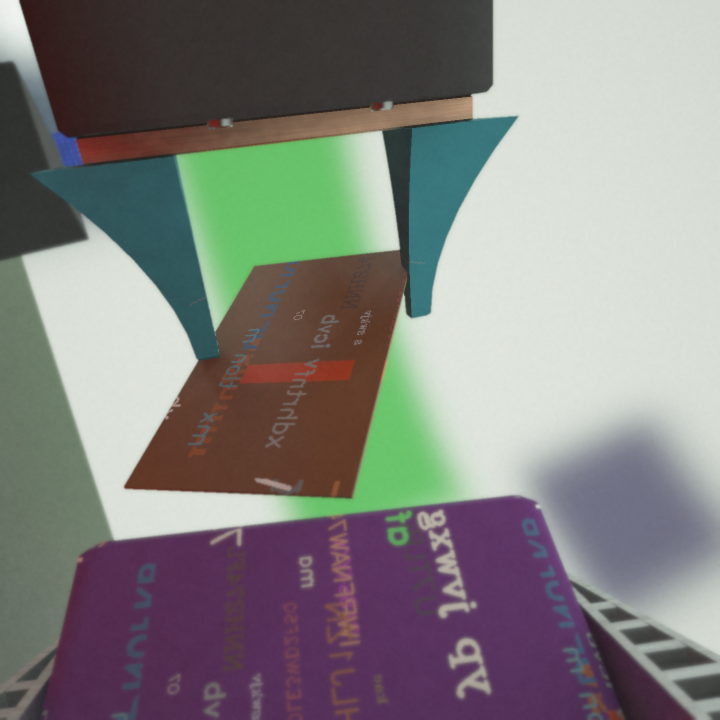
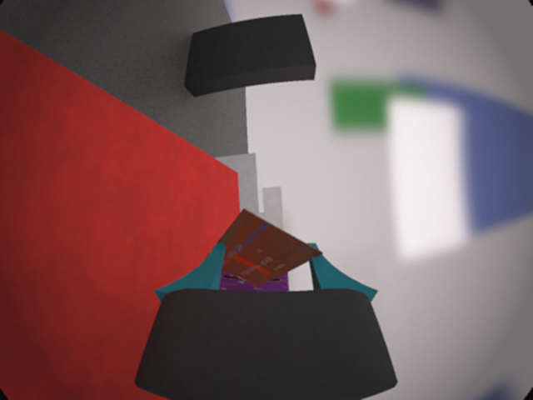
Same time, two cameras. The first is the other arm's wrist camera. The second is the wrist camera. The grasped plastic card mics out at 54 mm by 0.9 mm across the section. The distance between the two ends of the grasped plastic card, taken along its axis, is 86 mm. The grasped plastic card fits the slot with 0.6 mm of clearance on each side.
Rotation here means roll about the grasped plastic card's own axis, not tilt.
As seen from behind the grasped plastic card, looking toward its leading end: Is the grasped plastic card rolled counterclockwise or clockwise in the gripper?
Clockwise

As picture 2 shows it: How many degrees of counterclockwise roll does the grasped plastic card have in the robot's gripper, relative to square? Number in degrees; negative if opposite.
-16
